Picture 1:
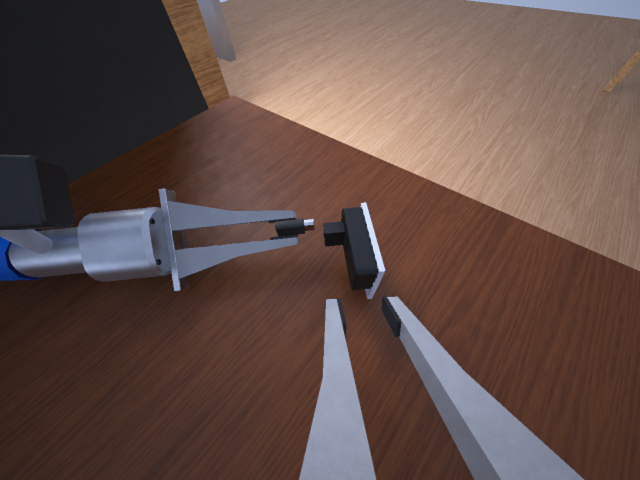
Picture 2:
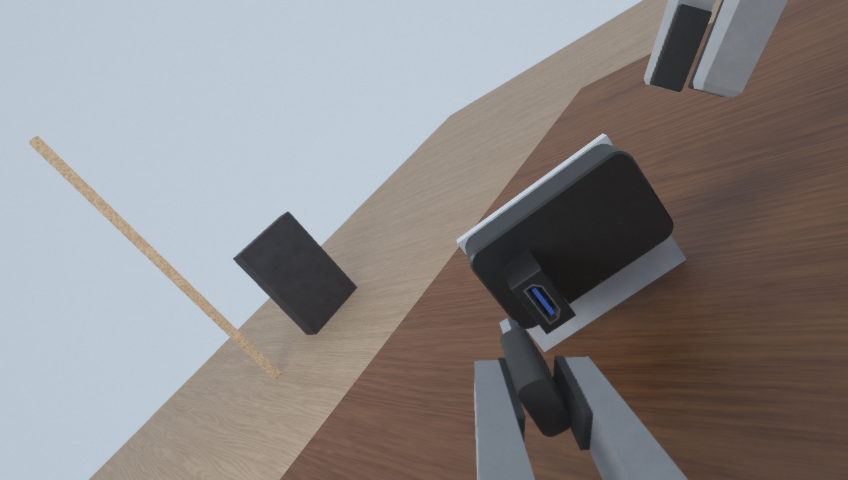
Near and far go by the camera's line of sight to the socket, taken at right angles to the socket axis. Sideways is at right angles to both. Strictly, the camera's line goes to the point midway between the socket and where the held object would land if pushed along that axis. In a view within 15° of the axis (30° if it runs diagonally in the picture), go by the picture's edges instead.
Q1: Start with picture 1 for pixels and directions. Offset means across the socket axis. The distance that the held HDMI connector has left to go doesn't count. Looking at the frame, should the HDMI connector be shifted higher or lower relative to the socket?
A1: Lower
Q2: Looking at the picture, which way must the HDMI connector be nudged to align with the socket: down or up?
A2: Down
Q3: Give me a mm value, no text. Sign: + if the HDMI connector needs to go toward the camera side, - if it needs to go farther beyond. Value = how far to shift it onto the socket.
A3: 6.8
